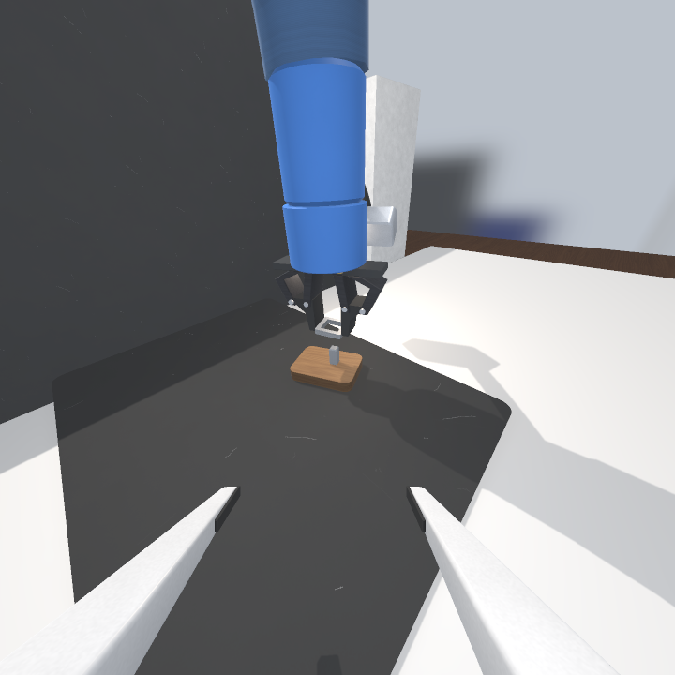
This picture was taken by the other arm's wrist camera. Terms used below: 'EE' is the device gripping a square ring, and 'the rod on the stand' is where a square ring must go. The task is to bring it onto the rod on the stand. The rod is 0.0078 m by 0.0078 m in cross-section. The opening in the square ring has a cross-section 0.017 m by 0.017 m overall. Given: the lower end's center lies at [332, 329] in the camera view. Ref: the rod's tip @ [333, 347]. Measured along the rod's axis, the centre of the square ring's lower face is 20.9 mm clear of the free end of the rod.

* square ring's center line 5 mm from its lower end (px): [332, 325]
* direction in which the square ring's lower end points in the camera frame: [-0.02, 0.82, 0.57]
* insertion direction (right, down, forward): [0.04, 0.84, 0.54]
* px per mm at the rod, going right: 1.0
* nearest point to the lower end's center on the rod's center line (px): [332, 329]
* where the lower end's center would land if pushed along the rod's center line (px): [333, 348]

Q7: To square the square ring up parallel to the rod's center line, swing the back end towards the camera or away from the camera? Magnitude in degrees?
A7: away, 2 deg

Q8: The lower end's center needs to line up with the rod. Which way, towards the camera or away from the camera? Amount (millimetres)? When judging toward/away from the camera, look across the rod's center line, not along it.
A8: away, 0.8 mm

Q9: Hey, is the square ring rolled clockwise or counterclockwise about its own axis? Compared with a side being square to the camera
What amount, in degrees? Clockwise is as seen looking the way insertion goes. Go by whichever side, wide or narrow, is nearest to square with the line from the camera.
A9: clockwise, 22 deg
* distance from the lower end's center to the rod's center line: 0.8 mm
